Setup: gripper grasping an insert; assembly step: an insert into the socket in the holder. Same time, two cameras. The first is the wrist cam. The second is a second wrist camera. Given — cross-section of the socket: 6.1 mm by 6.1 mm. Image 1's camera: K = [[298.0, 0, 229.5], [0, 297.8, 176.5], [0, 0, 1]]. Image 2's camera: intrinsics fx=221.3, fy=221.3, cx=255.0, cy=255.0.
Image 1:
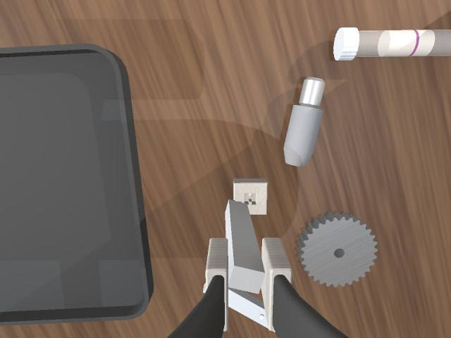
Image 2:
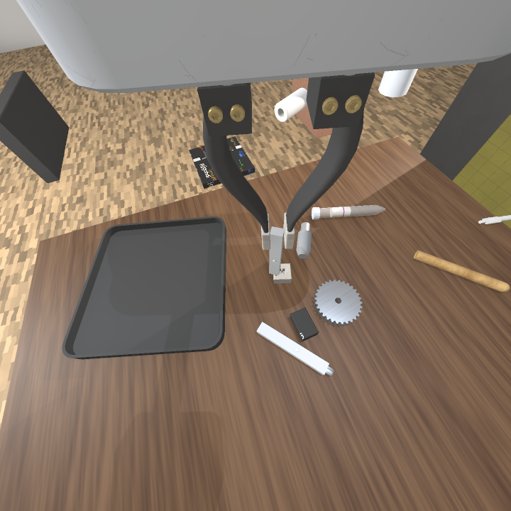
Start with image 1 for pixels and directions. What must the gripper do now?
Turn the insert 15° counterclockwise, as seen from its rear end. Move the insert 8.2 mm right and 1.5 mm towards the camera. Then push it straight in.
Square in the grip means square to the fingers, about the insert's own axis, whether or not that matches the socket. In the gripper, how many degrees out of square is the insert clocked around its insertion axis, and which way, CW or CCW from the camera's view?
15° CW
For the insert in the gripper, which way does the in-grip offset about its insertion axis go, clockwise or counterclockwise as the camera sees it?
clockwise
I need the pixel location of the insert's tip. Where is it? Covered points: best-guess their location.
[235, 204]
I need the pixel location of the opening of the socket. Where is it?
[250, 199]
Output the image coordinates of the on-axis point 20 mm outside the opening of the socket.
[253, 212]
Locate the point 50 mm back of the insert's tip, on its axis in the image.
[242, 249]
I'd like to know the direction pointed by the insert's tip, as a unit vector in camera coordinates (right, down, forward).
[-0.03, -0.23, 0.97]
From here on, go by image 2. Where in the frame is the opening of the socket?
[282, 271]
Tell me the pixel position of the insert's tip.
[274, 273]
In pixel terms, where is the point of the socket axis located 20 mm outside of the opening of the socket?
[283, 261]
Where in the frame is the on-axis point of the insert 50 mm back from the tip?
[276, 246]
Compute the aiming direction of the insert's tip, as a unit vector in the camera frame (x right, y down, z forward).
[0.05, 0.51, 0.86]
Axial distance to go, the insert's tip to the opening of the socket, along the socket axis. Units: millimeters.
0.6 mm
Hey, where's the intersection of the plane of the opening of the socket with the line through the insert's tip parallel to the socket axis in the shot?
[274, 273]
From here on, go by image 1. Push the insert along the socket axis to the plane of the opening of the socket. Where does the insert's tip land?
[235, 204]
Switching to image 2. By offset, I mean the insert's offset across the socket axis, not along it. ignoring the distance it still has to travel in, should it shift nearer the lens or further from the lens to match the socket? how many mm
further from the lens, 3.6 mm
